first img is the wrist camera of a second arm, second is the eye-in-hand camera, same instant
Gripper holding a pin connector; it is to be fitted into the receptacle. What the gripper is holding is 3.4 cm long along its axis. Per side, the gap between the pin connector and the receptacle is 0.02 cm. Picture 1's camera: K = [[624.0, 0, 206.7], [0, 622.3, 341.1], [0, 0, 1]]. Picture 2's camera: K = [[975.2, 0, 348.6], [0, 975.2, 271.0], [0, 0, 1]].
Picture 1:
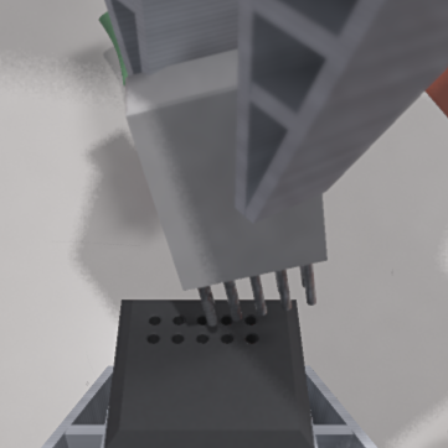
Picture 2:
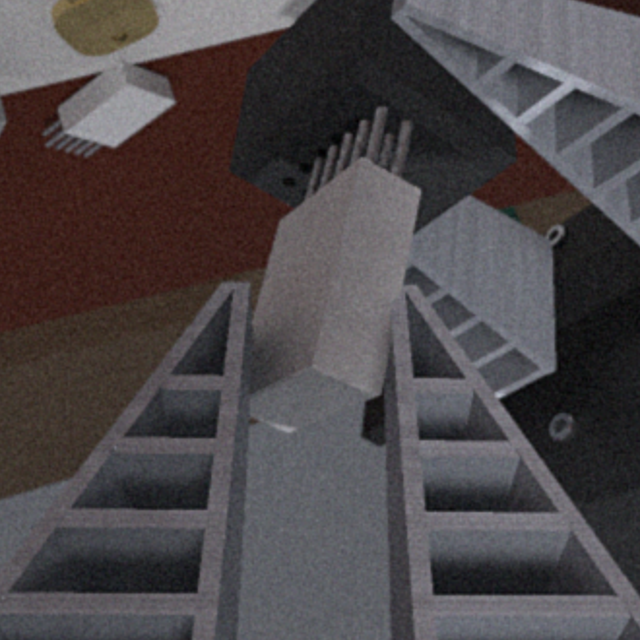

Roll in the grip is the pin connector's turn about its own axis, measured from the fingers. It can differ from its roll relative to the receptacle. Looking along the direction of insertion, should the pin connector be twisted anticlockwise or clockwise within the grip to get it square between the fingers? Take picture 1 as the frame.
anticlockwise
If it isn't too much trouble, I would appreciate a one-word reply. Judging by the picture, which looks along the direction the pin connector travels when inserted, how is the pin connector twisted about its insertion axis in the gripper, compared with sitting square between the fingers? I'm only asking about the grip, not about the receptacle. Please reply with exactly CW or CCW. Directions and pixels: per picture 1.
CW
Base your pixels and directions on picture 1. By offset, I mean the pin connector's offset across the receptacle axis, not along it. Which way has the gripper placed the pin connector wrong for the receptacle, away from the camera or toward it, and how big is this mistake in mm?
Away from the camera, 2 mm.
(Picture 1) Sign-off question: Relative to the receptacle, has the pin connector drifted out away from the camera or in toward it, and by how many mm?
Out away from the camera, 2 mm
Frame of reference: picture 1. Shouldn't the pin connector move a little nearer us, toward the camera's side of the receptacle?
Yes
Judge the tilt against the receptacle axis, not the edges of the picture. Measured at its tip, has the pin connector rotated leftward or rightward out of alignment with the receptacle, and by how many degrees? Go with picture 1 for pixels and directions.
Rightward, 12°
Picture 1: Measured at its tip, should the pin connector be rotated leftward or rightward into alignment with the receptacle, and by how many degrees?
Leftward, 12°
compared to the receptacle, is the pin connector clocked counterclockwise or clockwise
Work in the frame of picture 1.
counterclockwise
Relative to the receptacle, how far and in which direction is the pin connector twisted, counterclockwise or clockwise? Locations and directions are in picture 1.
It's twisted 5° counterclockwise.
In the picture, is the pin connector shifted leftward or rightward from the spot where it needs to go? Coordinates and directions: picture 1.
It's shifted rightward.
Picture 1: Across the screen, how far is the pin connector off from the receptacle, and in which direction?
8 mm to the right
